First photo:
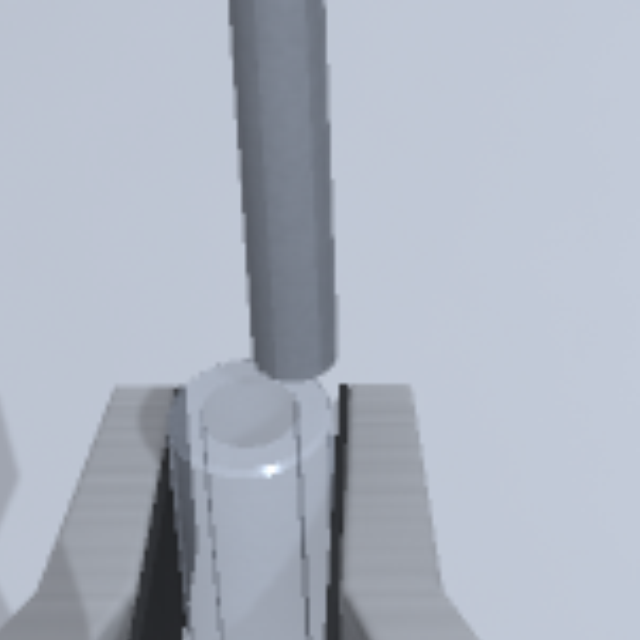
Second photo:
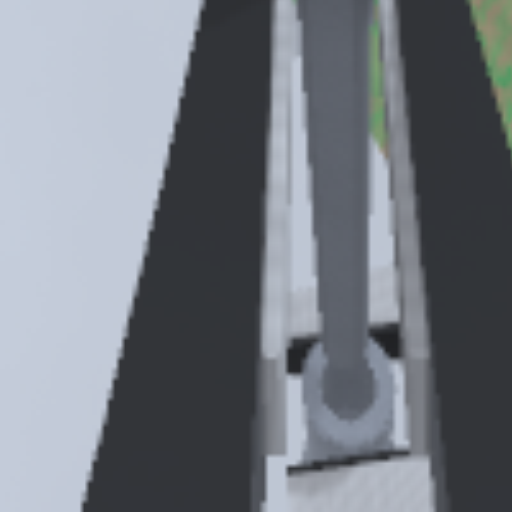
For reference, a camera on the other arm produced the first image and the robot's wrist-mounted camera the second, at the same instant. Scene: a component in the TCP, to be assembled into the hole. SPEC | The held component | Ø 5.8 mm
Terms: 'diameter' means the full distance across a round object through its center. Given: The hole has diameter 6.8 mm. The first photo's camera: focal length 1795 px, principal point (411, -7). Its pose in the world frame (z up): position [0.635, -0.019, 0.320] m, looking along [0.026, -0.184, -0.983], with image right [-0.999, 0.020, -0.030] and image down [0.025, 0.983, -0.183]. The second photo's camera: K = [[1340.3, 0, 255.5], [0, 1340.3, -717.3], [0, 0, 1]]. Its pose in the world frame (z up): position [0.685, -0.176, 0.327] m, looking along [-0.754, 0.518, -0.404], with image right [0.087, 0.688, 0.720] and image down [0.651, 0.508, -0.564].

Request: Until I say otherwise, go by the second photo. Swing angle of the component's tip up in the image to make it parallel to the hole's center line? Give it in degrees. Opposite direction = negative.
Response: 0
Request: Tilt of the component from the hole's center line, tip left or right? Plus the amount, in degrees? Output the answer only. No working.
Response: 0°
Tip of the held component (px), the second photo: (344, 339)
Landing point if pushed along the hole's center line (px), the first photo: (298, 411)
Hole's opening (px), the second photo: (348, 385)
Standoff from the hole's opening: 0.5 cm
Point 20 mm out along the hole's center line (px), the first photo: (232, 177)
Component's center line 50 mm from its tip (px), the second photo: (340, 203)
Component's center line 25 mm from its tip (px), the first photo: (278, 39)
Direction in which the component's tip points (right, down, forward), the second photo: [0.05, 0.77, 0.64]
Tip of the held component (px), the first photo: (295, 352)
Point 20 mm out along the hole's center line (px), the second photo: (347, 342)
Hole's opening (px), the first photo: (249, 411)
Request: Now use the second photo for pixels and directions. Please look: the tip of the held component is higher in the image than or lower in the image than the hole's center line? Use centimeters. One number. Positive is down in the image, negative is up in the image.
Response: -0.3
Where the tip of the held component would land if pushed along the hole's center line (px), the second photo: (344, 351)
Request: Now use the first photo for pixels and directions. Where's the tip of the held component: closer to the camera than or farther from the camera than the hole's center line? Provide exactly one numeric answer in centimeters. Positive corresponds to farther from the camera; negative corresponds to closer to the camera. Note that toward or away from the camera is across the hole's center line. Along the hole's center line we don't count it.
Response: 0.0
